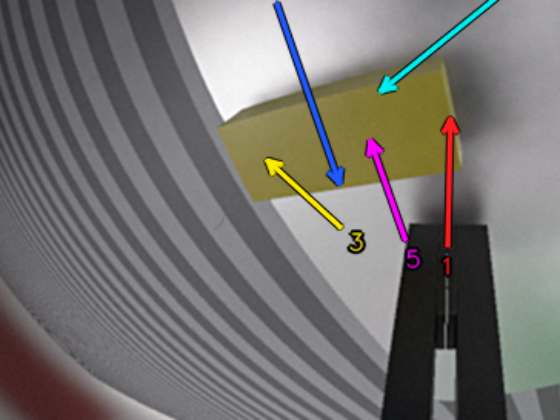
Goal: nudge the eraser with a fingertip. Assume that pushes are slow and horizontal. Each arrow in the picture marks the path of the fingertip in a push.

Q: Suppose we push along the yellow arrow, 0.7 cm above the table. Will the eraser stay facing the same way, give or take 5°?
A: No
